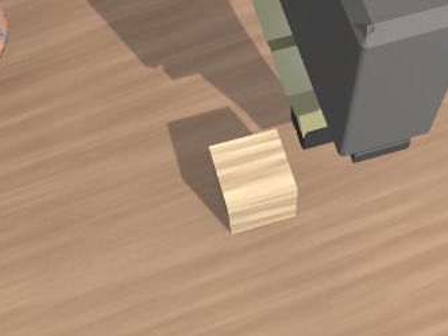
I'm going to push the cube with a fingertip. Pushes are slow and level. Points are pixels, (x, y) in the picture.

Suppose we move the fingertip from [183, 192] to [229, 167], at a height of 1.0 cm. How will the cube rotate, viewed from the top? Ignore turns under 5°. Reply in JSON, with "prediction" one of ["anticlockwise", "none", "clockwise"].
{"prediction": "clockwise"}
